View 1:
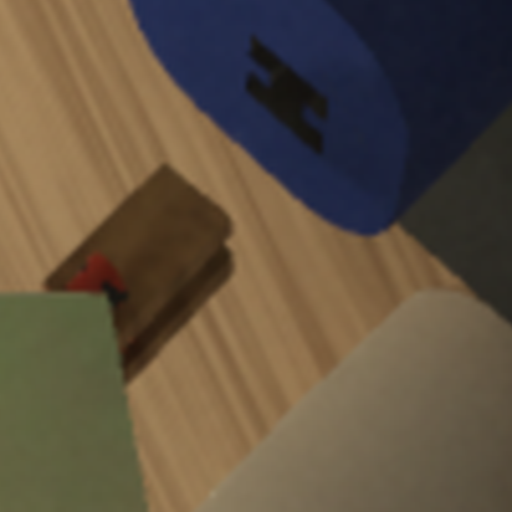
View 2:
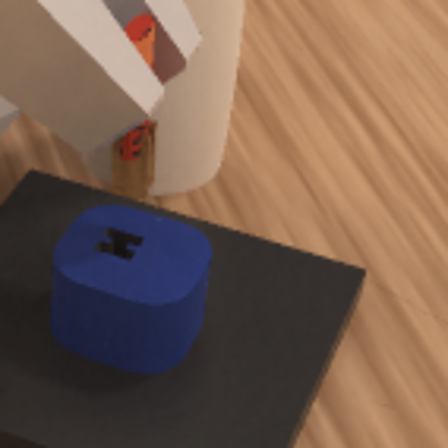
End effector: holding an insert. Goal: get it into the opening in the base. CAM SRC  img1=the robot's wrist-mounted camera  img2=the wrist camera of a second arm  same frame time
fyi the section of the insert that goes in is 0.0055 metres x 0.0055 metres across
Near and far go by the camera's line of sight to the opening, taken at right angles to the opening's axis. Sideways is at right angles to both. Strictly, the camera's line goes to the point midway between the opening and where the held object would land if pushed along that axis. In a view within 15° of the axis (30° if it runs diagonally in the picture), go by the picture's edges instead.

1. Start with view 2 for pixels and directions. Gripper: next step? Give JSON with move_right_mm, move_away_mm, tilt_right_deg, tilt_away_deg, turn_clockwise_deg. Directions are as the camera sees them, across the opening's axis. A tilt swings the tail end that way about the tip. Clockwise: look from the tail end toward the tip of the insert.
{"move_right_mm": -1.4, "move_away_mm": -4.5, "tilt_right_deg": 2, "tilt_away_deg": -1, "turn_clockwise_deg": 6}

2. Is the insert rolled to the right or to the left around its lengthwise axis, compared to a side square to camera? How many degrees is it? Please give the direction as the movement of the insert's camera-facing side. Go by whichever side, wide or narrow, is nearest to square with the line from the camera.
Can't tell exactly from this view: probably between 20° left and 14° right. I'd look again from closer, or from another side.

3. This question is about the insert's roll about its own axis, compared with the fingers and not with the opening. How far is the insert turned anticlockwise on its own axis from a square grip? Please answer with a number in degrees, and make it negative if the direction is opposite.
+6
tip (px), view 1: [200, 215]
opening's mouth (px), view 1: [285, 95]
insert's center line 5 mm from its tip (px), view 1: [148, 268]
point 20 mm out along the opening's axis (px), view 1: [61, 298]
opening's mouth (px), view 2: [119, 243]
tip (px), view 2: [132, 187]
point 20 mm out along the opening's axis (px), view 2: [128, 141]
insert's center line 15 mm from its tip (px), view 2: [136, 108]
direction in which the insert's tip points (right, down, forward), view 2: [0.02, 0.79, 0.61]
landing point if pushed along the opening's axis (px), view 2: [129, 227]
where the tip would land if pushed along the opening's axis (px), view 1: [282, 139]

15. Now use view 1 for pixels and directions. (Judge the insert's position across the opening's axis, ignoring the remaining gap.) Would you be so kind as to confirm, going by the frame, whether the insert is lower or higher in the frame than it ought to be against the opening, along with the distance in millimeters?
Lower, 2 mm
